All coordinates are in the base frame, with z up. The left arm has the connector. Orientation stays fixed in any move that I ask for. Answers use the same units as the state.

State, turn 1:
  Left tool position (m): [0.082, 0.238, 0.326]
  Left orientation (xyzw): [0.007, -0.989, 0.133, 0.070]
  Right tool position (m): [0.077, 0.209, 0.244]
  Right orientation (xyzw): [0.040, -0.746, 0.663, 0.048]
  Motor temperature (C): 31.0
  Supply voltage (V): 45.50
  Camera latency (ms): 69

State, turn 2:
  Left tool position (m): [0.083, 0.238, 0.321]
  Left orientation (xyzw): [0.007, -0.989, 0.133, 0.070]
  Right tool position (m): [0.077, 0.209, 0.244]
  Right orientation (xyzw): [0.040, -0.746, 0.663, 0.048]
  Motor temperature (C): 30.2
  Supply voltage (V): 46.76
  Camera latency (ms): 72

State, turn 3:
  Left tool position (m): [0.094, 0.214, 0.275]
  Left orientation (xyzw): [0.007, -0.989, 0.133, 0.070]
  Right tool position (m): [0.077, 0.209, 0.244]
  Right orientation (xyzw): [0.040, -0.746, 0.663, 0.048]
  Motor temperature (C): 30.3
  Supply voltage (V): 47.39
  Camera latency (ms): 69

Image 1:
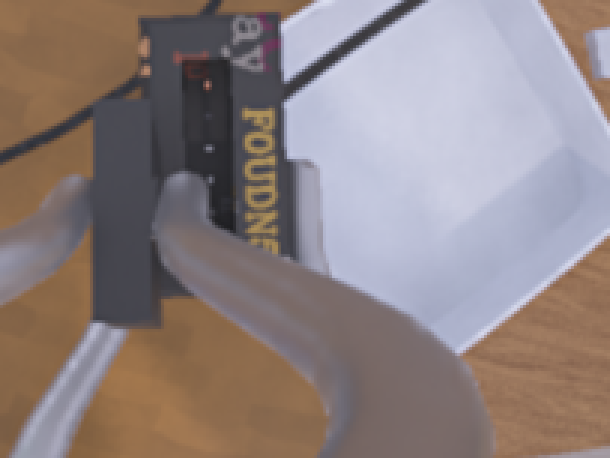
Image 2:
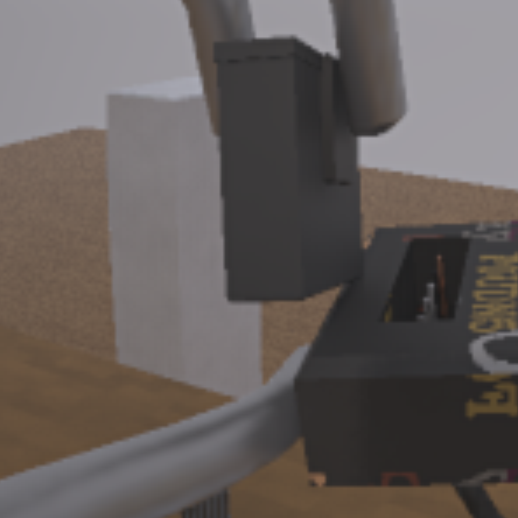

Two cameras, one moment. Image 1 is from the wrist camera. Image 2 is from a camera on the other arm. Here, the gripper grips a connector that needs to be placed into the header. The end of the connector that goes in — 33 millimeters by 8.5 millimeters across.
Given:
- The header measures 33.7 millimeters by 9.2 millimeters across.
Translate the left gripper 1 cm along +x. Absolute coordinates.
[0.104, 0.214, 0.275]
